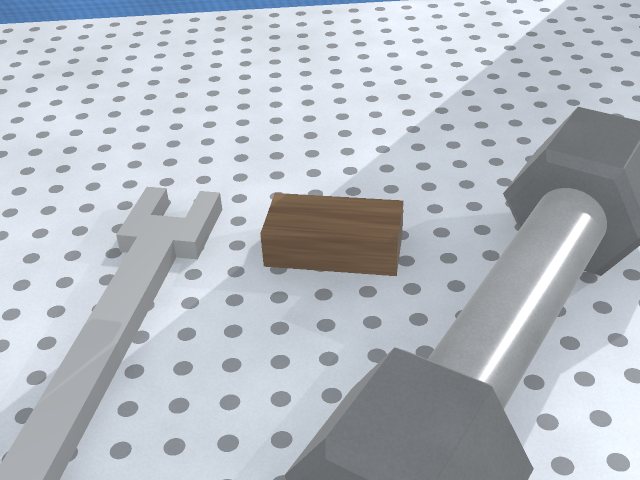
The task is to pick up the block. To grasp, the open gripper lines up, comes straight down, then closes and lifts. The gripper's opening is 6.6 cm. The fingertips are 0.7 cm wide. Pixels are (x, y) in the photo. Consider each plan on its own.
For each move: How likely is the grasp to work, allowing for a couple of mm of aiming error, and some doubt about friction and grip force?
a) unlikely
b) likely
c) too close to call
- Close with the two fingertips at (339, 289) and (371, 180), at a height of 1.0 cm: b
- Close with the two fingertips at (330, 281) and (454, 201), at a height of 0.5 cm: a
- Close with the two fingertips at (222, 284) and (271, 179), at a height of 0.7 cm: a
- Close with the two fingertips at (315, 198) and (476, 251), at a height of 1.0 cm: a
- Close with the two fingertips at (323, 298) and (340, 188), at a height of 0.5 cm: b
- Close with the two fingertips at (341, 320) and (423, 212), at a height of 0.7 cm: c
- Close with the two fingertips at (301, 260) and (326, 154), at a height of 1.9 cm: a
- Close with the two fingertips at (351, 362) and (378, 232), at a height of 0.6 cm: a
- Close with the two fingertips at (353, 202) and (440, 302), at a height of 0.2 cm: a
